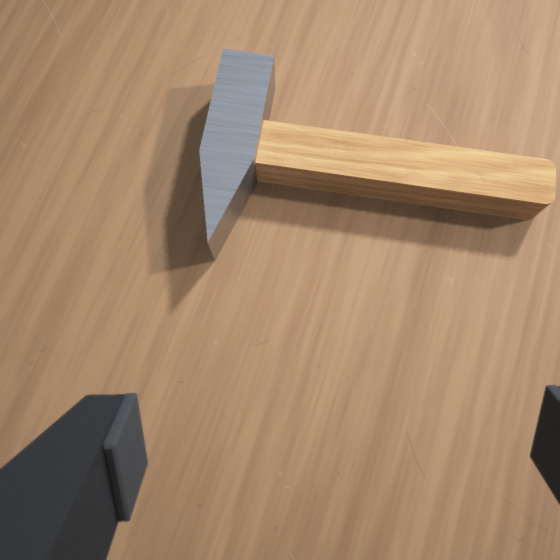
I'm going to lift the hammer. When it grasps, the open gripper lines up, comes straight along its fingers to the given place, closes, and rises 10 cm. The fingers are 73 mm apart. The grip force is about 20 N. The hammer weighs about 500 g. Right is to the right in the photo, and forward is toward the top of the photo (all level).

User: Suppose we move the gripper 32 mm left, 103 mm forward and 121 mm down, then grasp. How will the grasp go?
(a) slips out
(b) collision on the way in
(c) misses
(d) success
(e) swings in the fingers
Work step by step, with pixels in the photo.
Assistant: Open fingertips: [160, 197] and [316, 194]
Their height above the table: 27 mm
Way in: clear.
The fingers overlap it by 7 mm from their tips.
Width at the pads: 12 mm
Once gripped, the pads press on it about 25° from head-on.
Weight: about 500 g
Center of mass: [249, 140]
That's more twist than the pads can resist.
Answer: e
